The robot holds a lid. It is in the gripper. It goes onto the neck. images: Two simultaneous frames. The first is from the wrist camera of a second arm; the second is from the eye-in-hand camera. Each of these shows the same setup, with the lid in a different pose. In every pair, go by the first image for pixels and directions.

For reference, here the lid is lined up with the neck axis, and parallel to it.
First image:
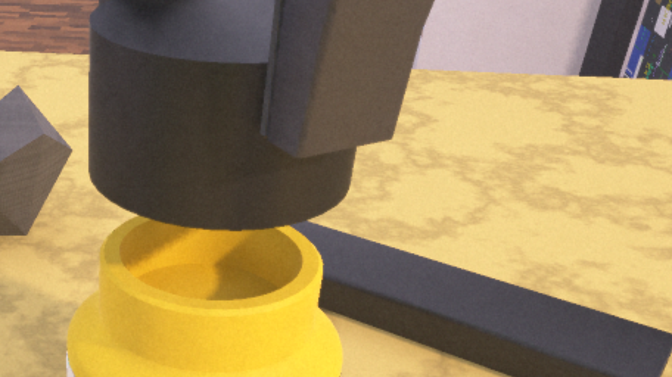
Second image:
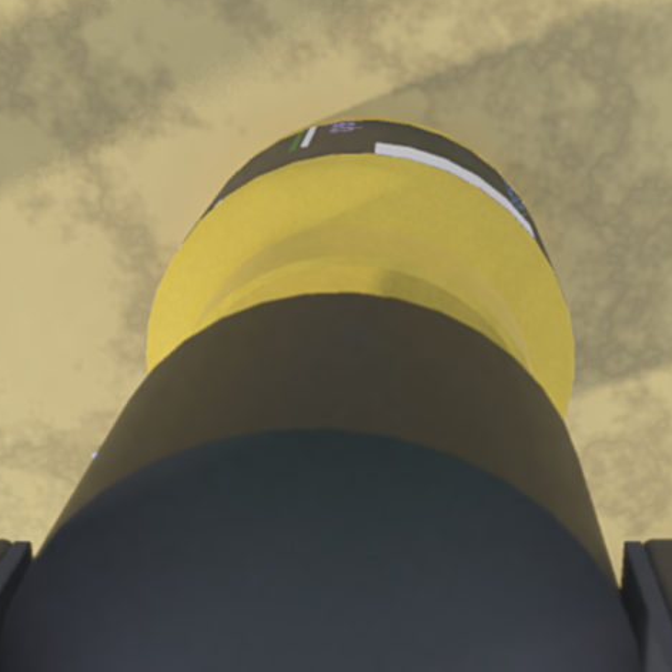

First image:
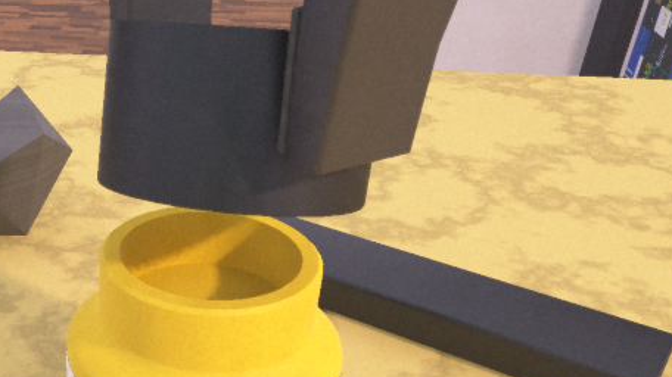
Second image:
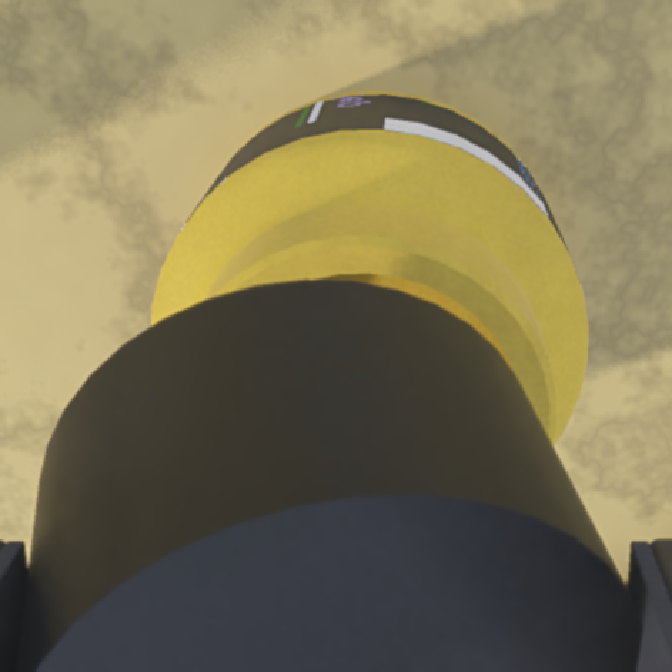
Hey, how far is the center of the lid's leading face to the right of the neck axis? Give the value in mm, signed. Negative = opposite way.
2.6

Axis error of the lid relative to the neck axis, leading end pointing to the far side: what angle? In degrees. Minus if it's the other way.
-16

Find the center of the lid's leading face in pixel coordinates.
(227, 190)

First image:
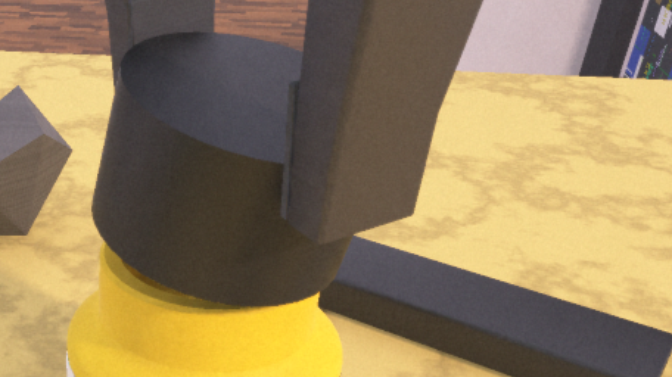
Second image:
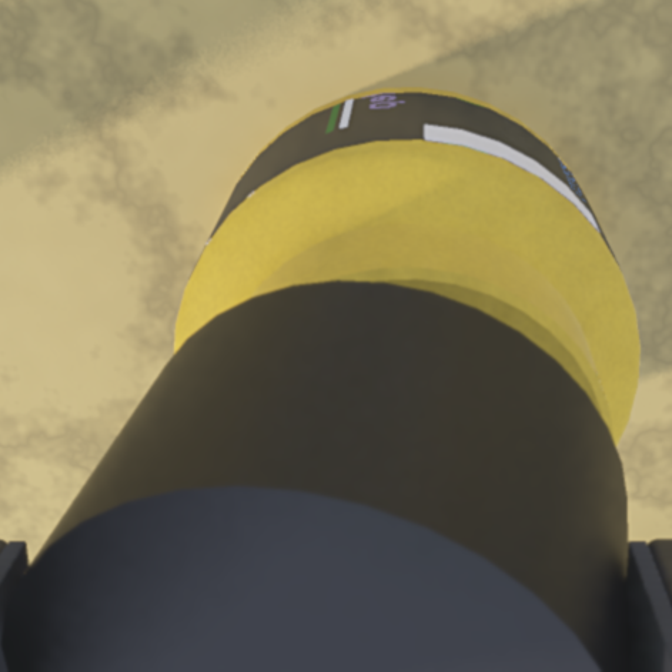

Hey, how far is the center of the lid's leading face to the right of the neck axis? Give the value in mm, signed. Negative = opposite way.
0.7

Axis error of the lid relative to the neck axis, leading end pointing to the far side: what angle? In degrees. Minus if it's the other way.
5

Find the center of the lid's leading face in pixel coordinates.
(215, 227)
